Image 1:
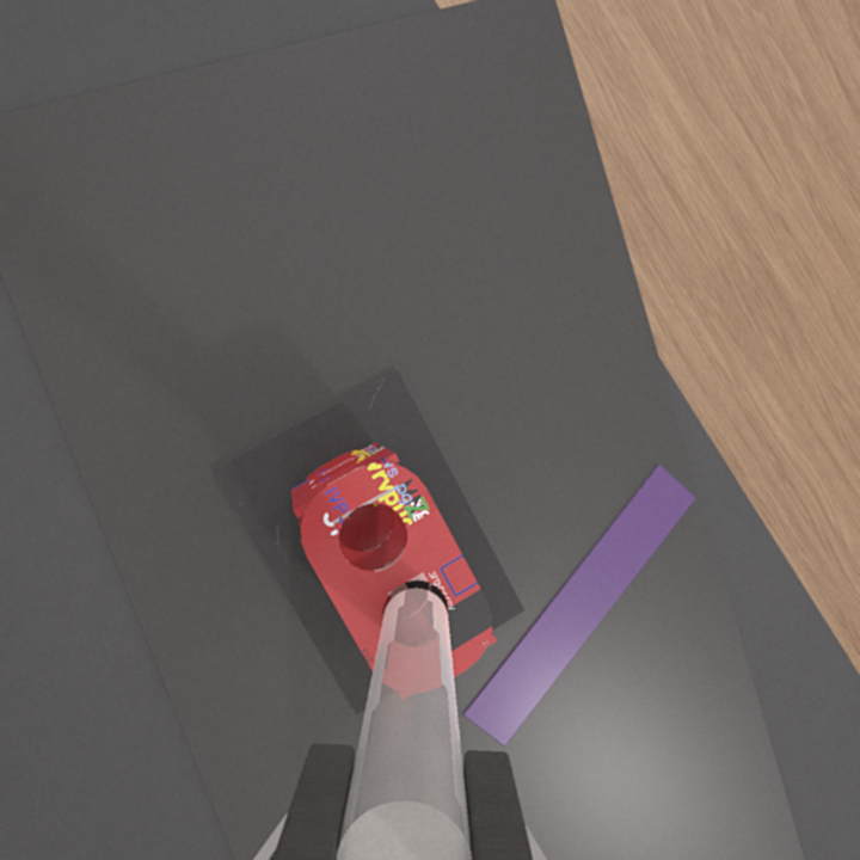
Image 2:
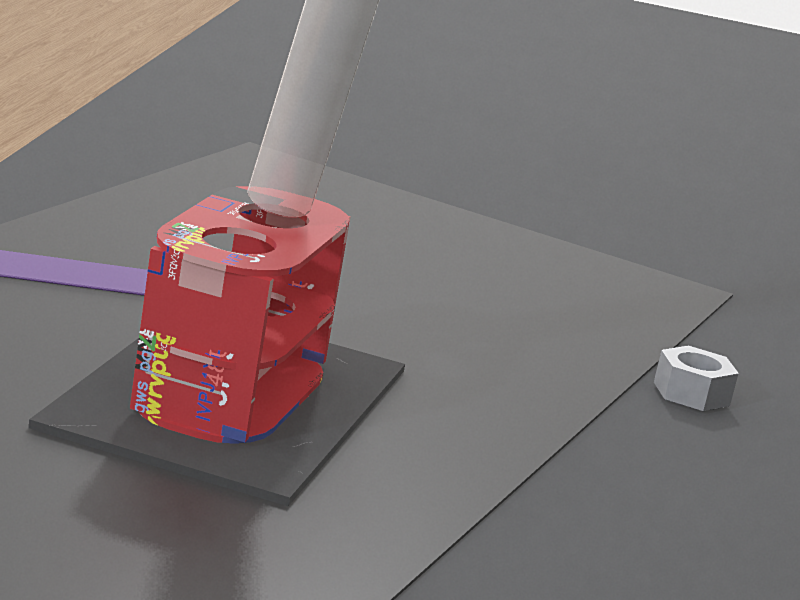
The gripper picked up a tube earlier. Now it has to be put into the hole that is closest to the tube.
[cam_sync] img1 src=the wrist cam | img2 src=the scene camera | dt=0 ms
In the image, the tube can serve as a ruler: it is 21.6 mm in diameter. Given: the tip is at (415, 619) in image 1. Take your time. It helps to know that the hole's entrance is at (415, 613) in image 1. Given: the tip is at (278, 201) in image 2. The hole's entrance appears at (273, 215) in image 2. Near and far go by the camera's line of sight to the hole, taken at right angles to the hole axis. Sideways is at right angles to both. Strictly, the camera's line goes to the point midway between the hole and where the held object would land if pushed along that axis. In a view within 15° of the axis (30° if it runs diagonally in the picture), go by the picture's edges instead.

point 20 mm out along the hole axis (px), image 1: (427, 633)
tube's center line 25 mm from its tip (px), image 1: (414, 645)
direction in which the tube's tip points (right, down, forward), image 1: [-0.01, -0.04, 1.00]
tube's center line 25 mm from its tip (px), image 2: (300, 134)
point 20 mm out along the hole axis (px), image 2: (282, 157)
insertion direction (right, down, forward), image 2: [-0.17, 0.92, 0.35]
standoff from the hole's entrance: 5.1 mm
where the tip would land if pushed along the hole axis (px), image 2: (276, 216)
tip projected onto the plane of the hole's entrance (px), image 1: (413, 614)
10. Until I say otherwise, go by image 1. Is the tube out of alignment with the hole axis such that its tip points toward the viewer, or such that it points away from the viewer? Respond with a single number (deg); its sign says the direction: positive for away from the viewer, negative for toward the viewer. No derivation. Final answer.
6
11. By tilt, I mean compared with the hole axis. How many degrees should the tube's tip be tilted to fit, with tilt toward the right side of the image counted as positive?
-10°
